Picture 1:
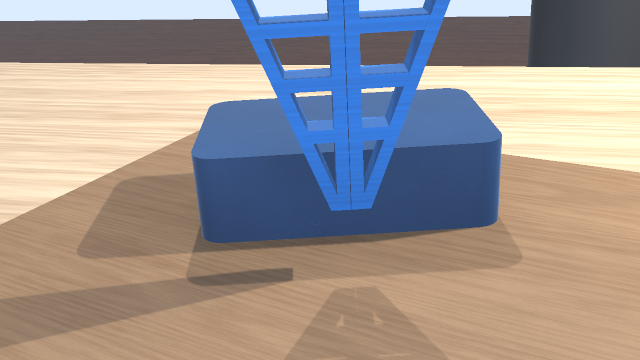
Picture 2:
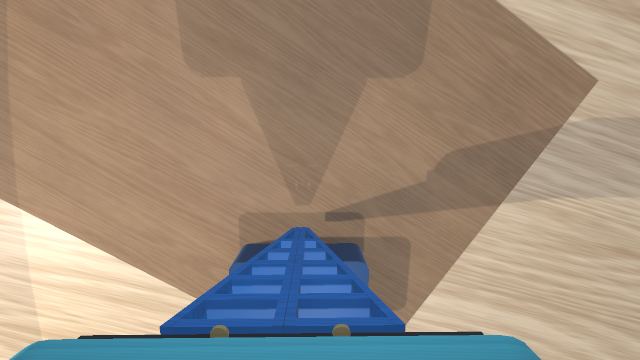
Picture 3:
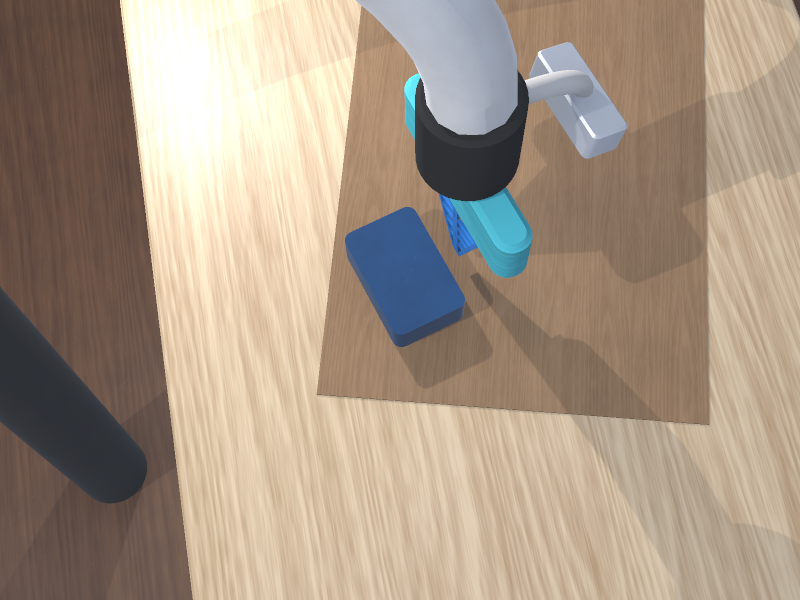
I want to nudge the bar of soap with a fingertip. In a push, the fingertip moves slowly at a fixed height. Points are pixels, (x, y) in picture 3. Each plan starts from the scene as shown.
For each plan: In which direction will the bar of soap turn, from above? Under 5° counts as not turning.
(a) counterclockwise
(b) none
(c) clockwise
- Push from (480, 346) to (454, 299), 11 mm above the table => a
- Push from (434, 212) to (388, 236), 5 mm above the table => a
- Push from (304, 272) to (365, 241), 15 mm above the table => c
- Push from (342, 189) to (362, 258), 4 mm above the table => a
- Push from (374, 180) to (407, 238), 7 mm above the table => c
